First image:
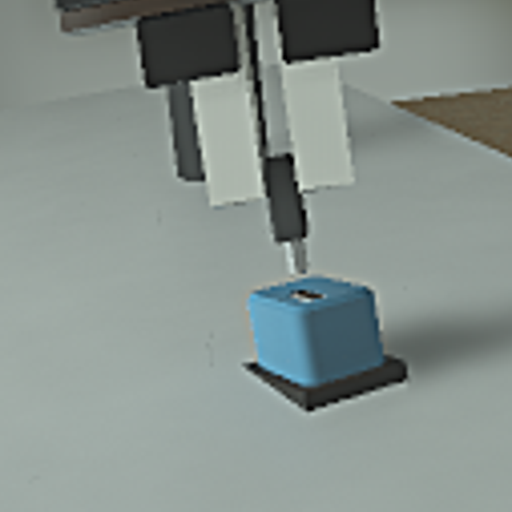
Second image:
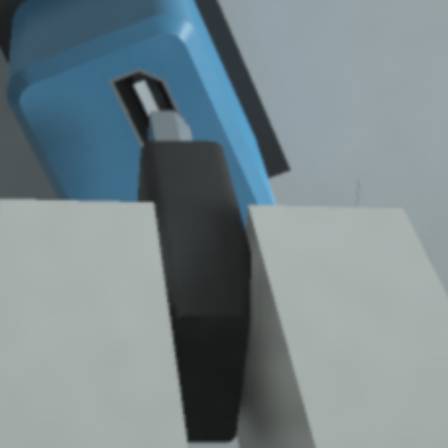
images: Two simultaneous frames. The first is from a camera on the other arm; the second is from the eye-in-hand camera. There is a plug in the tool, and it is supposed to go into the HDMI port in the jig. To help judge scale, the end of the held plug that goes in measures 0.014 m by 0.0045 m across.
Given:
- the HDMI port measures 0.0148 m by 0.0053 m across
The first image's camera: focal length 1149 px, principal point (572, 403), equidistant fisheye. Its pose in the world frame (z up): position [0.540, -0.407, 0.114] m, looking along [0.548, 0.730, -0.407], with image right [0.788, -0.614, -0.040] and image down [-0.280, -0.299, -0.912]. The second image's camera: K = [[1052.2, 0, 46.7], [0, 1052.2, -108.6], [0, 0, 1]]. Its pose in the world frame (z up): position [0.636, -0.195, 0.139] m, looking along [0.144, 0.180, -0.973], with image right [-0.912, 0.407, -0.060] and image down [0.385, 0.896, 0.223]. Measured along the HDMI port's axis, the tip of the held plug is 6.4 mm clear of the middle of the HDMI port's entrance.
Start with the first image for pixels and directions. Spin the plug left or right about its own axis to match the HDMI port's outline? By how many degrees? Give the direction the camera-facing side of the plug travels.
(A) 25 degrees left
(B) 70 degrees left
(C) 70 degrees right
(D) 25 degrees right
D

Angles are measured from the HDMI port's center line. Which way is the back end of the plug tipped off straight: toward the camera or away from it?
The back end is tipped away from the camera.

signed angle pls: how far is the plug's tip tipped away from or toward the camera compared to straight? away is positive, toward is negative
-3°

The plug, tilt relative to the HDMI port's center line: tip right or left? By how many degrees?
right, 1 degree

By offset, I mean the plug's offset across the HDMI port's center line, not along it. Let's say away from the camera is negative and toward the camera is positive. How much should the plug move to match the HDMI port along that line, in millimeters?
+1.0 mm

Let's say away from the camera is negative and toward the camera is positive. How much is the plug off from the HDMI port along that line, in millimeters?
-1.0 mm
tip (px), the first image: (299, 271)
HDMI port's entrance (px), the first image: (304, 295)
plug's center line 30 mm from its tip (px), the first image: (278, 157)
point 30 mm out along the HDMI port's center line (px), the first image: (285, 182)
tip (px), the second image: (166, 162)
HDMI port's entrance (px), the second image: (157, 124)
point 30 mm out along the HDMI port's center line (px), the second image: (187, 301)
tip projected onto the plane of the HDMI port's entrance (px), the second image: (160, 131)
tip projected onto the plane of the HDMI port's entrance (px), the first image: (303, 295)

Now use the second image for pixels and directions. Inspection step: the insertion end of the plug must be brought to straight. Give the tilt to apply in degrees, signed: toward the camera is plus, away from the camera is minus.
-3°

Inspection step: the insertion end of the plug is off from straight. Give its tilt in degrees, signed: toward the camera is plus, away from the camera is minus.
3°
